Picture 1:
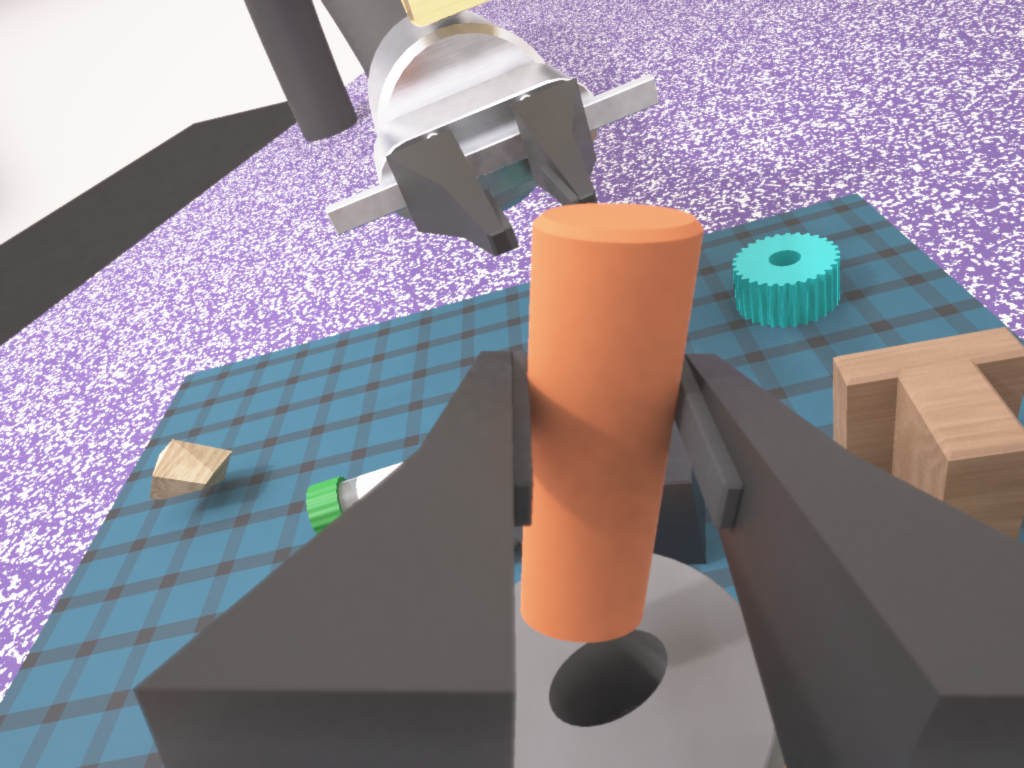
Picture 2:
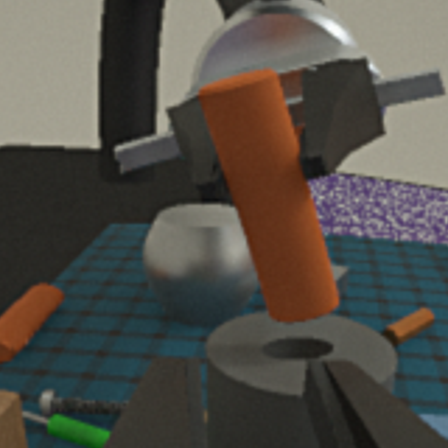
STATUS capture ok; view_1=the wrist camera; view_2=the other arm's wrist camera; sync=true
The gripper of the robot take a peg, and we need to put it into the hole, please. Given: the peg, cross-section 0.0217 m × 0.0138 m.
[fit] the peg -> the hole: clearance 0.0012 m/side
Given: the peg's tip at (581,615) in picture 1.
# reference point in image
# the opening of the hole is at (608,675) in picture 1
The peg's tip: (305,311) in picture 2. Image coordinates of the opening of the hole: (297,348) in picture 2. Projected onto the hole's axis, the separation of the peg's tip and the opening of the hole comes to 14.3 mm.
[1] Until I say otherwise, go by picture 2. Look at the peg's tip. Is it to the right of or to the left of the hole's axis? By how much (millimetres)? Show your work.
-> Leading end at (305,311), hole at (297,348)
Gap along the axis ≈ 14.3 mm
Pushed straight in, it lands at (301,354)
Its miss has a component of 4.6 px to the right
Scale that way ≈ 3.19 px/mm
Offset = 4.6 / 3.19 = 1.4 mm
So: right, 1.4 mm
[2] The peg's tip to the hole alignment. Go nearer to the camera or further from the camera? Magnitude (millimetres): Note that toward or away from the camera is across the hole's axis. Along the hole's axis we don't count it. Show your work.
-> Picture 2: leading end at (305,311), hole at (297,348)
Picture 1: leading end at (581,615), hole at (608,675)
Let g be the gap along the axis, d the offset away from picture 2's camera, and s the offset to the right in picture 2
s ≈ 1.5 mm
In picture 2 it looks 11.1 mm out along the axis: 0.9 g + 0.43 d = 11.1
In picture 1 it looks 10.8 mm out along the axis: 0.5 g - 0.85 d + 0.17 s = 10.8
Solving: g = 14.3 mm, d = -4.0 mm
So: further, 4.0 mm
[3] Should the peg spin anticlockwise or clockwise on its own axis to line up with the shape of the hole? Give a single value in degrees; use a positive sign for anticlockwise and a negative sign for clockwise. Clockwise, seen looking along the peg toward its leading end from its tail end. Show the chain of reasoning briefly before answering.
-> Across its leading end, its midline runs from (274,317) to (335,305)
Matched to the hole, that would run from (276,323) to (333,300)
So it's rolled about 23° clockwise
So: 23
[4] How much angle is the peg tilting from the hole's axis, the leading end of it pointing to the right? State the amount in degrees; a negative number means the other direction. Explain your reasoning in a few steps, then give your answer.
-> Leading end at (305,311)
50 mm back along its center line: (259,155)
If it were straight, that would be at (314,146)
The difference has a component of 53.5 px to the left
At about 3.66 px/mm, that's 53.5 / 3.66 = 14.6 mm
Its tail end leans asin(14.6 / 50) = 17° that way, so its leading end points to the right
So: 17
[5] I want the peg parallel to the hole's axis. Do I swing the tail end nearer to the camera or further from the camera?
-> further
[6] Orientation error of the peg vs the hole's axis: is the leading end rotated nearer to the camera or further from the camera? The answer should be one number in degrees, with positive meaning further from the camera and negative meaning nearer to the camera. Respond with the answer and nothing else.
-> 7
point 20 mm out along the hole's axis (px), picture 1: (584,614)
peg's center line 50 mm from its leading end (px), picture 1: (604,370)
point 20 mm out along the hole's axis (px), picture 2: (301,288)
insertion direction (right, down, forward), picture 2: [0.02, 0.87, 0.49]
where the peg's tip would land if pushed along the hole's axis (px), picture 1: (597,657)
